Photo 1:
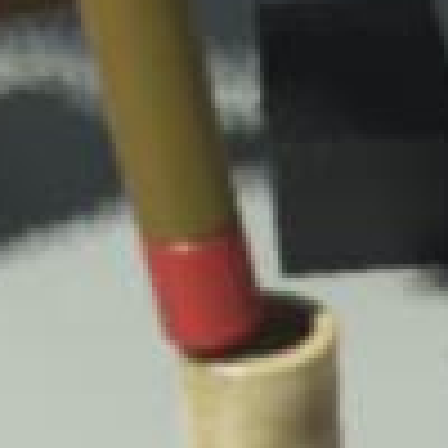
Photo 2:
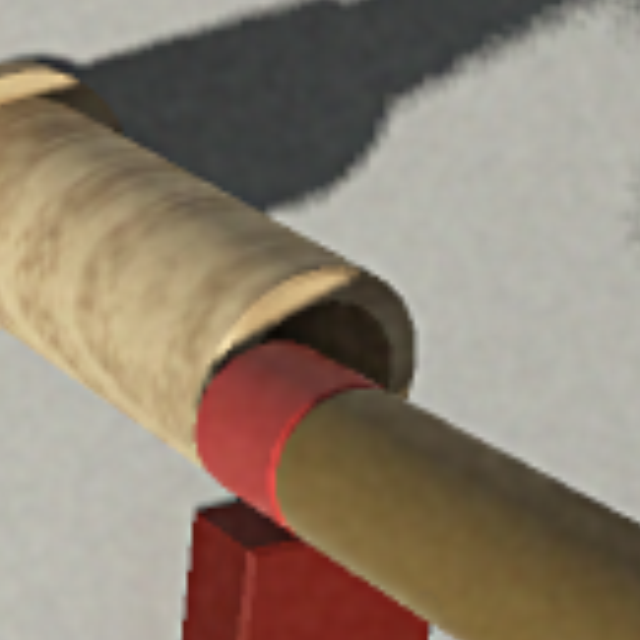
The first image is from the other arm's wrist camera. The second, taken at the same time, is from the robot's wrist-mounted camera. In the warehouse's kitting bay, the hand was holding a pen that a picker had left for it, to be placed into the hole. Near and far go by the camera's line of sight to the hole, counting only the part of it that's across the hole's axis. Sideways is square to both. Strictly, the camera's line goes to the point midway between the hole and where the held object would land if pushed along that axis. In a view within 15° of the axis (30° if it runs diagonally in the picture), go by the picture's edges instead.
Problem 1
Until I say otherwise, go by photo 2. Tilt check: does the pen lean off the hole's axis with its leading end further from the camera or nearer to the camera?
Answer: further
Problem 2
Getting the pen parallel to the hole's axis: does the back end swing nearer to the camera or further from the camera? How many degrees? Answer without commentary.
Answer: 8.8° further
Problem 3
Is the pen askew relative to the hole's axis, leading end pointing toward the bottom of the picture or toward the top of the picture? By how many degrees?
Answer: 1.3° down
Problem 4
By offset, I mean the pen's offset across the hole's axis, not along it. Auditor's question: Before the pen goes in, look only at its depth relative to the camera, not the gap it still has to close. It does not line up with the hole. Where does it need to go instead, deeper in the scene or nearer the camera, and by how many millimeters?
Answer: Deeper in the scene, 3.8 mm
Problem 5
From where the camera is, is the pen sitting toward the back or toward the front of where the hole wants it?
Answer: front
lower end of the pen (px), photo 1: (215, 329)
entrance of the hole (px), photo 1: (256, 327)
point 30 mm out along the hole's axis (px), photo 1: (239, 55)
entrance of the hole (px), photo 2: (311, 389)
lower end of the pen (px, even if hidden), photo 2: (261, 415)
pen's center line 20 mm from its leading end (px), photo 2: (411, 504)
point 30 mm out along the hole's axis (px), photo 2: (598, 567)
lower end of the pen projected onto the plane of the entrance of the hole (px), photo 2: (246, 405)
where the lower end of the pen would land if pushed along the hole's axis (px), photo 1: (216, 345)
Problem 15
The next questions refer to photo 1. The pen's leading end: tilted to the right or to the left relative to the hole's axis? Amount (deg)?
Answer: 8.7° right
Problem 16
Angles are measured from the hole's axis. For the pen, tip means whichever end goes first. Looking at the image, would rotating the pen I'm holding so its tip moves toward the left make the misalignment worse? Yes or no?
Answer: No
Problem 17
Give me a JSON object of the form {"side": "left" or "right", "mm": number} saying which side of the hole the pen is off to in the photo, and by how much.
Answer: {"side": "left", "mm": 4.0}
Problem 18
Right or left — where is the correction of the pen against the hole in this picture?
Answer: Right
